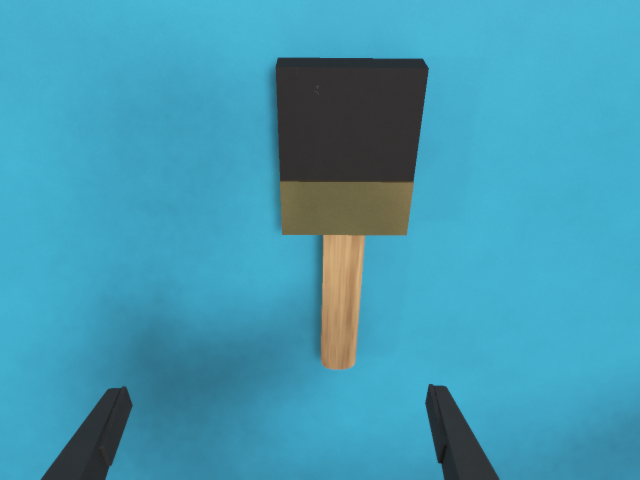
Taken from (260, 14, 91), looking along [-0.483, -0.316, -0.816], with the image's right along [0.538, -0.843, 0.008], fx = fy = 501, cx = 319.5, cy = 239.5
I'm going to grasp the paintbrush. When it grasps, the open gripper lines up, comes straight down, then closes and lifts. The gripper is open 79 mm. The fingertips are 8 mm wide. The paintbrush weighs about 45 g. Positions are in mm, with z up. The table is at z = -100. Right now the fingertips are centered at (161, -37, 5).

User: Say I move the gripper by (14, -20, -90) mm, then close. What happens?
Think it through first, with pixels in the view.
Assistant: Open fingertips: (254, 212) and (446, 211)
Their height above the table: 16 mm
Way in: clear.
Between the pads: nothing. They close 3 mm short of it.
Answer: The fingers miss it, and close on air.
